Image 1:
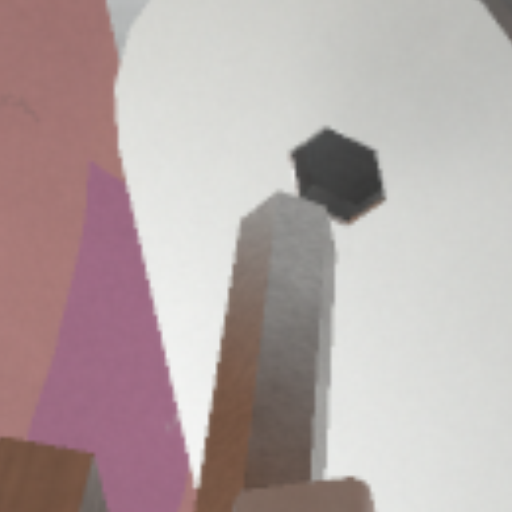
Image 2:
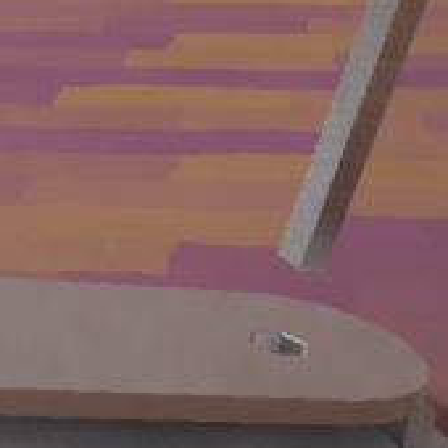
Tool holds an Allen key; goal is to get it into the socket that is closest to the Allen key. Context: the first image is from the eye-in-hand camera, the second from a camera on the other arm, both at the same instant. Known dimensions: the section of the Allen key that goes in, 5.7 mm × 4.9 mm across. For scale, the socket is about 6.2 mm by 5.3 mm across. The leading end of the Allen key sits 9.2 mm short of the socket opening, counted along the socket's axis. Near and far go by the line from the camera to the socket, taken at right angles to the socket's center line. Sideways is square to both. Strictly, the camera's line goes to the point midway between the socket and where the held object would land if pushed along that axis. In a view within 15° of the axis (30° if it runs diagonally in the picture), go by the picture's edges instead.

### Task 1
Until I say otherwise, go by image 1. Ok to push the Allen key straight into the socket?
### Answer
No. Tilt the Allen key's tail end 12 deg left and 11 deg away from the camera, pivoting on its leading end. Then push it straight in.
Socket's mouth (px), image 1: (336, 176)
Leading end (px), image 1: (288, 234)
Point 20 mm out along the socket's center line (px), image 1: (224, 336)
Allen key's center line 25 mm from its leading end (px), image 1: (264, 465)
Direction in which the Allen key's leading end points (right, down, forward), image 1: [0.12, -0.27, 0.95]
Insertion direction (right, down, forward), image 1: [0.38, -0.31, 0.87]
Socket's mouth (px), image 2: (278, 342)
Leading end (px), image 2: (302, 257)
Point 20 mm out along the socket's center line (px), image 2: (318, 154)
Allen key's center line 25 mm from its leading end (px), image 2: (382, 43)
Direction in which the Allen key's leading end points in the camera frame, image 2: [-0.28, 0.88, 0.39]
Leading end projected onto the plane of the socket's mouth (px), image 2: (284, 343)
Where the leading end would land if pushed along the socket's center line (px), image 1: (335, 167)
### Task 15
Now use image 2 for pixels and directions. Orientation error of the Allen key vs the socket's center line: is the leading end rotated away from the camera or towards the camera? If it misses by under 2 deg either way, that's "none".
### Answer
Away
